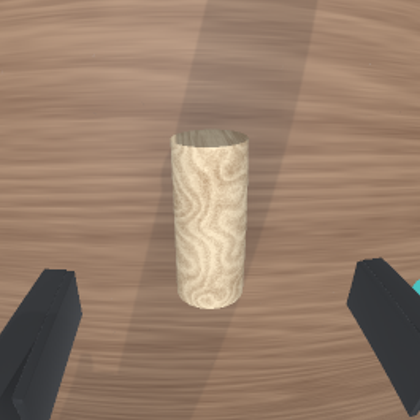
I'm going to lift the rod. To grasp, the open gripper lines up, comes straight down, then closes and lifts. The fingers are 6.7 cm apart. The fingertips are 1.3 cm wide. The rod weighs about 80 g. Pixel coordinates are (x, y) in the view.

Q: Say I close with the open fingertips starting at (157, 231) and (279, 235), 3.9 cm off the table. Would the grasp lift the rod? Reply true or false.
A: false
